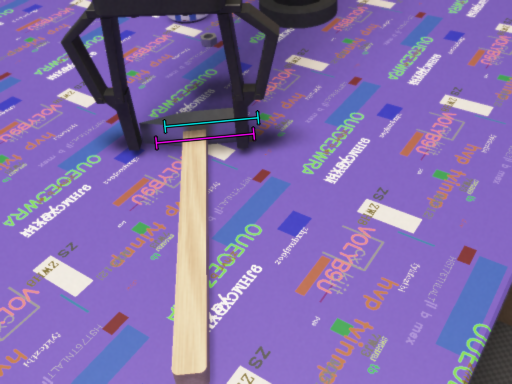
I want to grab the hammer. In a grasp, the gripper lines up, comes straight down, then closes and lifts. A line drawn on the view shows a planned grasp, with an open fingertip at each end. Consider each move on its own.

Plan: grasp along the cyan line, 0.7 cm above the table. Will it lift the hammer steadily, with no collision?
No.

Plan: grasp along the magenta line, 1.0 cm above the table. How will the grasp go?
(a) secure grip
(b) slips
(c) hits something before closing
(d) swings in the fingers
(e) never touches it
a
